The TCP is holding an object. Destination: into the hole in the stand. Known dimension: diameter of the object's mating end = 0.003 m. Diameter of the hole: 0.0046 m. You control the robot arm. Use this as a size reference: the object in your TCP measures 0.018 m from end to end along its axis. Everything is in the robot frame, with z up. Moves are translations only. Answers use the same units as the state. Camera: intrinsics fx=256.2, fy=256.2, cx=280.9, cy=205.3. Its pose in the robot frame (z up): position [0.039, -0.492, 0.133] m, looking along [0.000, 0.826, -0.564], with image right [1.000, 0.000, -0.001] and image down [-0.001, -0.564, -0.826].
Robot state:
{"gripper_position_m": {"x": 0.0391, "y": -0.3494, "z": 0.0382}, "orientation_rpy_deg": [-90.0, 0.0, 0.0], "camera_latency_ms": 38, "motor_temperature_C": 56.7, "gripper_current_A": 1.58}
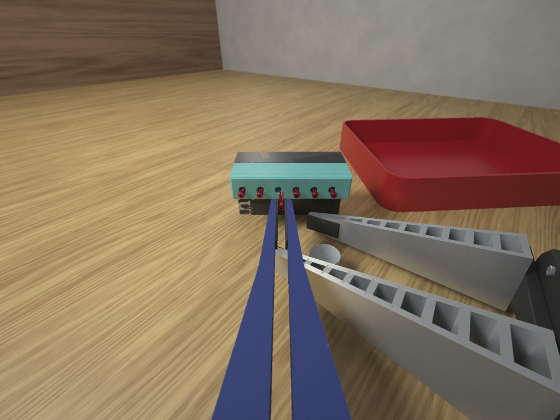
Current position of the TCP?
{"x": 0.0391, "y": -0.3494, "z": 0.0382}

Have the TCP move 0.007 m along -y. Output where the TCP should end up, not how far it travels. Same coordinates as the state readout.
{"x": 0.0391, "y": -0.3564, "z": 0.0382}

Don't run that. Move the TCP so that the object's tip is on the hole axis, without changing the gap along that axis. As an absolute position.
{"x": 0.0370, "y": -0.3494, "z": 0.0391}
